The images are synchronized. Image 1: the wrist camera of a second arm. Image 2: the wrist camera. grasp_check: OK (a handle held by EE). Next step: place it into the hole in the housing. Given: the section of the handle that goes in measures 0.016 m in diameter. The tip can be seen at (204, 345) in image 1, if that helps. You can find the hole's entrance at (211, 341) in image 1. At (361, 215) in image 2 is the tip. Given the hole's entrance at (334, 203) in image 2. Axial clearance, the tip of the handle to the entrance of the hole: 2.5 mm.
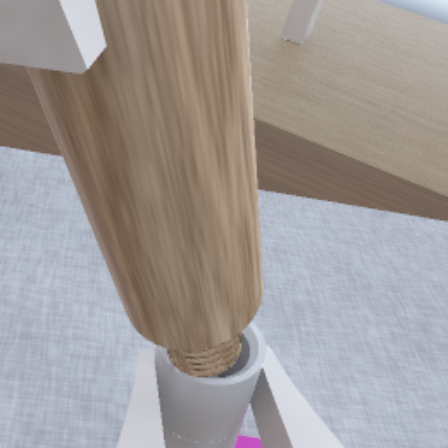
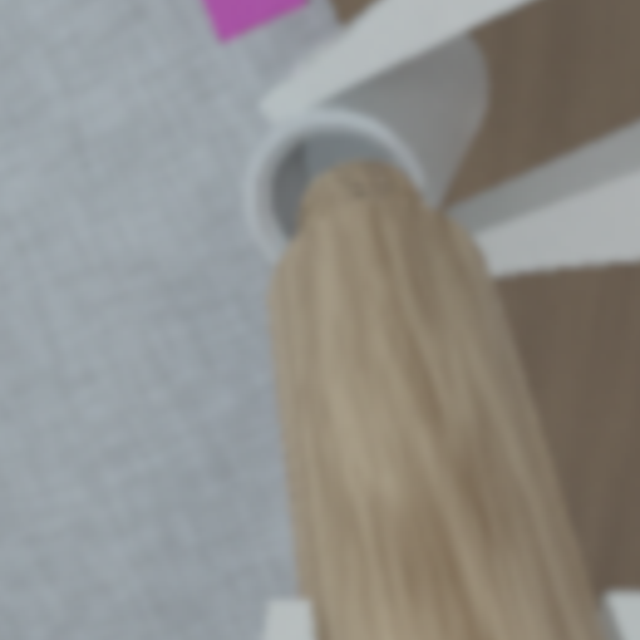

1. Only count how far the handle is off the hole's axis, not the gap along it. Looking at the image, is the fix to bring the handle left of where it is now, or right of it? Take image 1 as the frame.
The fix is to bring it right.
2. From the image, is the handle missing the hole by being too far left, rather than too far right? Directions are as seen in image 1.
Yes
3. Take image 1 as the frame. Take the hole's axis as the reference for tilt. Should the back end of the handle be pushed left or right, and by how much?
Right, 12°
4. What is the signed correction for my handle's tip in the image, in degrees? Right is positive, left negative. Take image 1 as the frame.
-12°
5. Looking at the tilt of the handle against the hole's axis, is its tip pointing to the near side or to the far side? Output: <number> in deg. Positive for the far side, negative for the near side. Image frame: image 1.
15
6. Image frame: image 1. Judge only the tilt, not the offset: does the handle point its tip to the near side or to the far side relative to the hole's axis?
far side
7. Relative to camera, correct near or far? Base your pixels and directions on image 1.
Far
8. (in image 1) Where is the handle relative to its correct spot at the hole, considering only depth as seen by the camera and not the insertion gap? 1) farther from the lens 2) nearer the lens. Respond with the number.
2
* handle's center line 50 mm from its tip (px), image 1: (164, 170)
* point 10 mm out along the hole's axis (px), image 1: (218, 309)
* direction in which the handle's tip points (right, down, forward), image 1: [0.24, 0.53, 0.81]
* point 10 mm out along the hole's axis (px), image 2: (316, 230)
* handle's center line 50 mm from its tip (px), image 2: (411, 454)
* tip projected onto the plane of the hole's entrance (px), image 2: (365, 209)
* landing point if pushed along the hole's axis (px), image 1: (202, 352)
